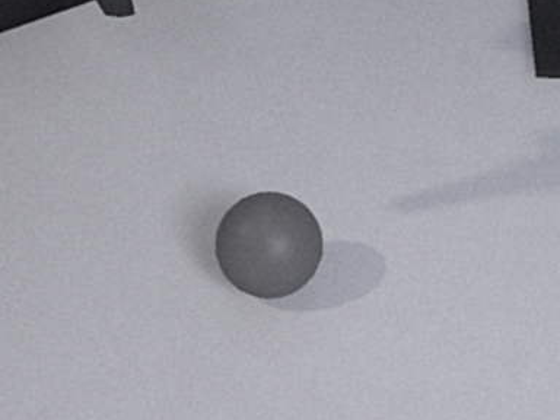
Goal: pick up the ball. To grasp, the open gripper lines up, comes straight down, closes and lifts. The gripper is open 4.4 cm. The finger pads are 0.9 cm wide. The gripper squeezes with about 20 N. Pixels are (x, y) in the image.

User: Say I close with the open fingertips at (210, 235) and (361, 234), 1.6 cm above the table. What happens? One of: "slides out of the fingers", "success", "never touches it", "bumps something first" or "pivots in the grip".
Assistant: success
